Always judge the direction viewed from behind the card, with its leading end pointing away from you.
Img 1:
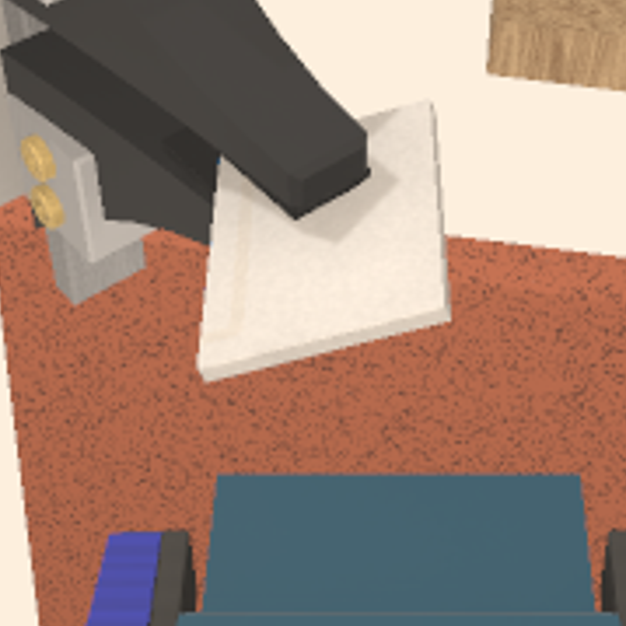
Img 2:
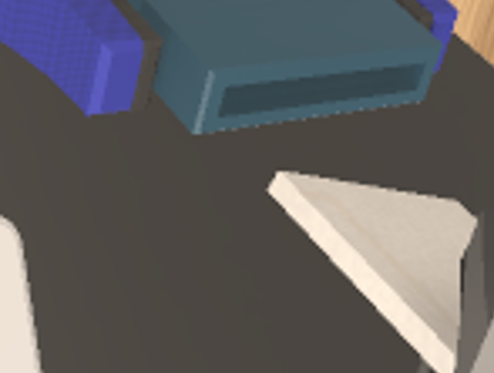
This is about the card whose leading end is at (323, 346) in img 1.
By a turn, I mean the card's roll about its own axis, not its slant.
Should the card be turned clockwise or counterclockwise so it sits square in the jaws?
counterclockwise
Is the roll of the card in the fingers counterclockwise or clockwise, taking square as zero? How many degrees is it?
clockwise, 17.9°
